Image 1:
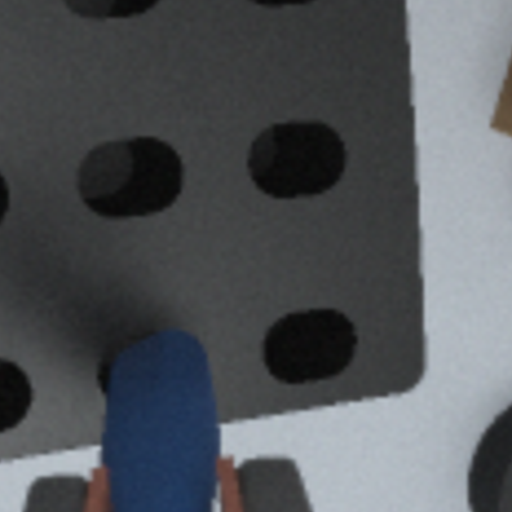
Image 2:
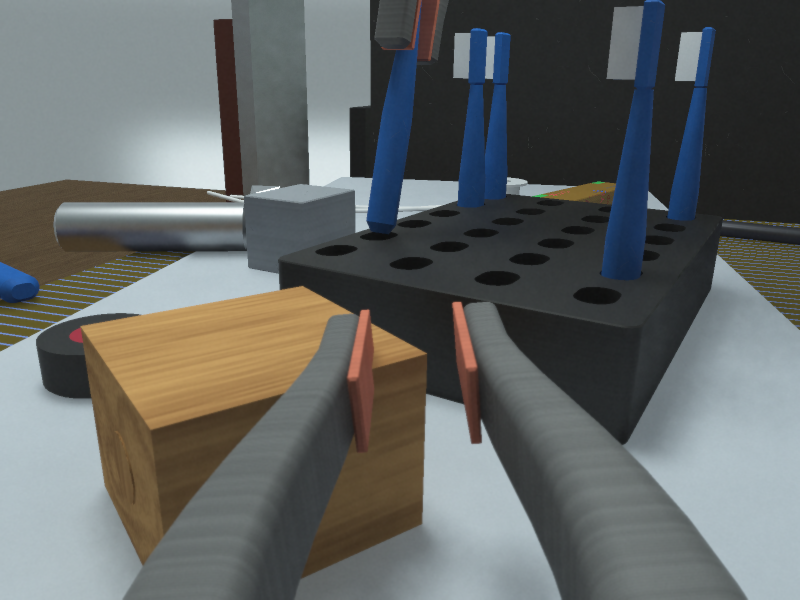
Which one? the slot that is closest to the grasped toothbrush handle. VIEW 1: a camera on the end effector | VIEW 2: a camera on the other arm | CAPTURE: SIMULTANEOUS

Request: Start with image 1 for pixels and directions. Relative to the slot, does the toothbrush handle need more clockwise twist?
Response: Yes.

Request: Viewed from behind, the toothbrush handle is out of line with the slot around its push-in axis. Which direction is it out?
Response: Counterclockwise

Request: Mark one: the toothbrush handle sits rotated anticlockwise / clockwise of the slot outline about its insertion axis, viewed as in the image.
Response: anticlockwise

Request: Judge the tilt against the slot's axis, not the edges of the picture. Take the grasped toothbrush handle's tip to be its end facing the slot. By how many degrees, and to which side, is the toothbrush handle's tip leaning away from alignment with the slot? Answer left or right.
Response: 15.2 degrees, right

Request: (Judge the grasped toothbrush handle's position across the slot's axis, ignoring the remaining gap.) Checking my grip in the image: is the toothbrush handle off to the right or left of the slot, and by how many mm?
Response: Right, 1.2 mm

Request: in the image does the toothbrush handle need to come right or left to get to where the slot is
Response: left

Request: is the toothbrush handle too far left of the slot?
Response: no

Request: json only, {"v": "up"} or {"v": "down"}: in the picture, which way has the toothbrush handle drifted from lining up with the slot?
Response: {"v": "up"}

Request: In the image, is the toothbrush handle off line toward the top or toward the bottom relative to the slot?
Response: Toward the top

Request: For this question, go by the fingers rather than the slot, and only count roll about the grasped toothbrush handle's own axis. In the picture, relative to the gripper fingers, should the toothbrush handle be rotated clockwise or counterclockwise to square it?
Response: It should be rotated clockwise.
